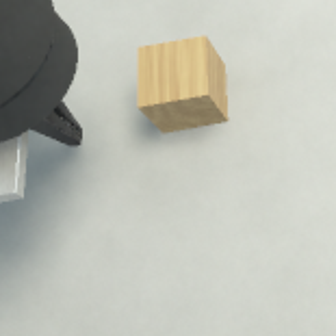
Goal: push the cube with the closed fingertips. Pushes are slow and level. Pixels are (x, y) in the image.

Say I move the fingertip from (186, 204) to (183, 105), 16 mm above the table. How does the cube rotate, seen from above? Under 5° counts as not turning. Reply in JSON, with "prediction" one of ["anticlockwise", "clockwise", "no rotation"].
{"prediction": "no rotation"}

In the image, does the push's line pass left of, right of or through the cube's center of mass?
Through it

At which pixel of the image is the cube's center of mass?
(184, 85)

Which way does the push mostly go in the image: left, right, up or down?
up
